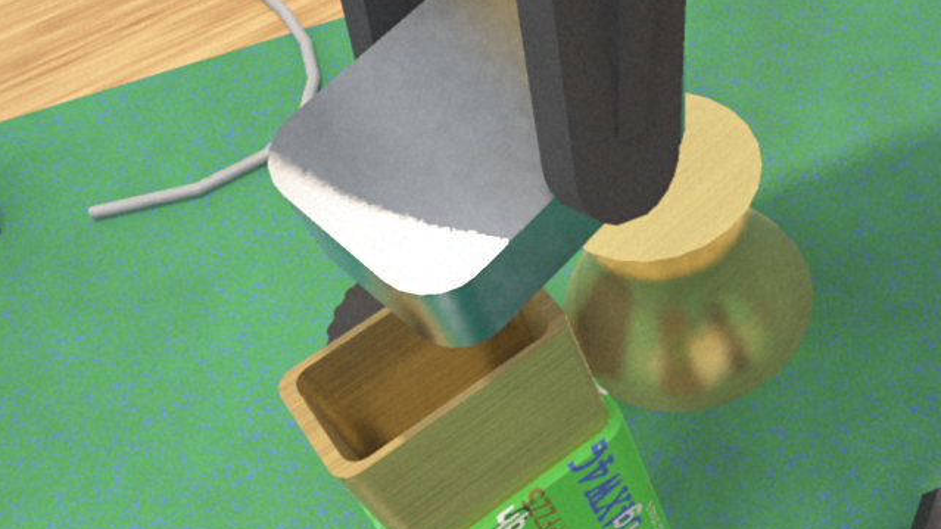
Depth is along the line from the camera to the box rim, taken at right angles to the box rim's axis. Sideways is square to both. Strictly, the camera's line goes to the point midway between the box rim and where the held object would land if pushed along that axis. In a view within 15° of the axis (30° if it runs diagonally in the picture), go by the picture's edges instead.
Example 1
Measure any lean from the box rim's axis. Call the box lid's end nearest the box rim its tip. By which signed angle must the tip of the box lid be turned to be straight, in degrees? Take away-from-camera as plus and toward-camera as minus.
-15°

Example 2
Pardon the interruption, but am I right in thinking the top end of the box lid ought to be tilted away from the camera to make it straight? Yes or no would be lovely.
Yes

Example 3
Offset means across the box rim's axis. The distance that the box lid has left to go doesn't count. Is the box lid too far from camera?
Yes

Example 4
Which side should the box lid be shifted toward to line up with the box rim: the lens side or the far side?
the lens side

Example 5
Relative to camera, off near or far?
Far

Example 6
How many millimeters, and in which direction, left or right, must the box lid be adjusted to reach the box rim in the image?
16.7 mm, left

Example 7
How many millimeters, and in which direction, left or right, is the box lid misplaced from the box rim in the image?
16.7 mm, right

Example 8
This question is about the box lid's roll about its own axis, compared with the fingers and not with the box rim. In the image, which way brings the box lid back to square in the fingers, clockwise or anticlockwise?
anticlockwise

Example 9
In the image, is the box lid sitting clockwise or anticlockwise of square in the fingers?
clockwise

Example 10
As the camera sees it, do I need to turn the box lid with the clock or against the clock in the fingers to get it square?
against

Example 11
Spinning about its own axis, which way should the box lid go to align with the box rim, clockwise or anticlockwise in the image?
It should go clockwise.

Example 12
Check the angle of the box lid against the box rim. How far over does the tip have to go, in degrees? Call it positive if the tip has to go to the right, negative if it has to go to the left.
+2°

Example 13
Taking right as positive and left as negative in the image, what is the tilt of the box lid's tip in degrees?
-2°
